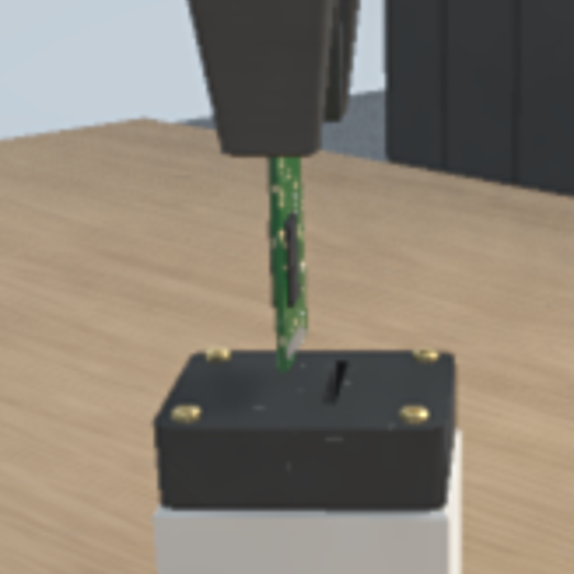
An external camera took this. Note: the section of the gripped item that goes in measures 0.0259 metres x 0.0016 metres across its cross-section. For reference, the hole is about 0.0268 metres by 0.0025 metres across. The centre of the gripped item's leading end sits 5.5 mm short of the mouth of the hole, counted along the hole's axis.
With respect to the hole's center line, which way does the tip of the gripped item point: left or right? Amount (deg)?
0°
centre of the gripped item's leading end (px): (293, 352)
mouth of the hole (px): (335, 381)
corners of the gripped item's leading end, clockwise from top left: (299, 333), (308, 333), (287, 373), (277, 373)
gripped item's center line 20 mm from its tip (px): (287, 234)
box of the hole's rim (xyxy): [320, 360, 349, 403]
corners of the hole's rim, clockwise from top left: (335, 360), (349, 360), (335, 403), (320, 403)
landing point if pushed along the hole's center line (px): (294, 383)
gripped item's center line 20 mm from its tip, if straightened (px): (287, 234)
